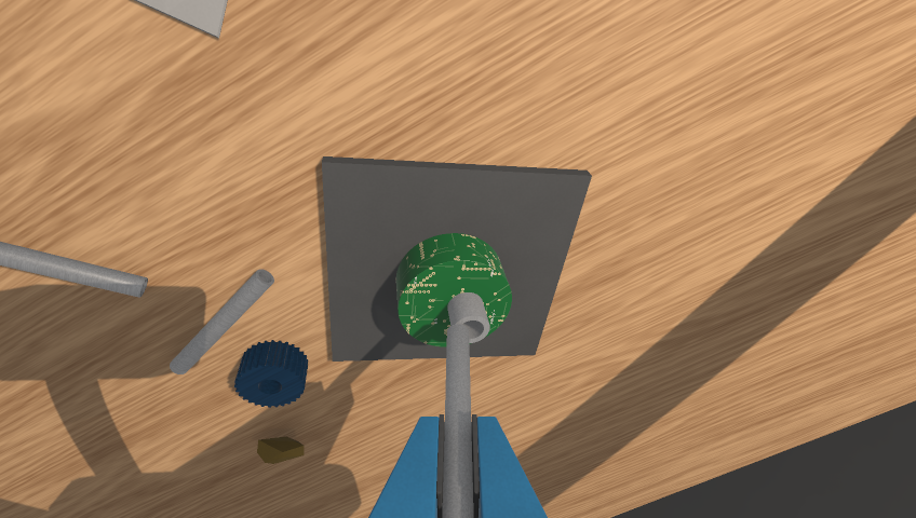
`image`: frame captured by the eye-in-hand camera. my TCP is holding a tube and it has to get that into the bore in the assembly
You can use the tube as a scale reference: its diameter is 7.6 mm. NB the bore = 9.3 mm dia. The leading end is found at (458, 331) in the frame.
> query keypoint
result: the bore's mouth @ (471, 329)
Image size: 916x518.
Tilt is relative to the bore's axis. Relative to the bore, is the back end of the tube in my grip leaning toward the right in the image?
No

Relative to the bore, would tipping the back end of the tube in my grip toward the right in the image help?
Yes

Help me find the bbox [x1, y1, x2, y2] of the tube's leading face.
[447, 324, 468, 339]

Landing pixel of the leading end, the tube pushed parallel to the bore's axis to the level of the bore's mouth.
(457, 327)

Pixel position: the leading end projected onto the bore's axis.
(472, 333)

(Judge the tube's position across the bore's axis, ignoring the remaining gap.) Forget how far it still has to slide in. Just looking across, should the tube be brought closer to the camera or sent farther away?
farther away

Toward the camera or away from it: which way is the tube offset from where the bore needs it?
Toward

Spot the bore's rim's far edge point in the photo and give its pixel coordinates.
(473, 338)

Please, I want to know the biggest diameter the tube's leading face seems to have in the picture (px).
22 px

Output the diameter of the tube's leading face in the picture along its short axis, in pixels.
15 px

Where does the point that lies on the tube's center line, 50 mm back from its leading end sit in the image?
(458, 471)

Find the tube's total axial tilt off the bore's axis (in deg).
9°
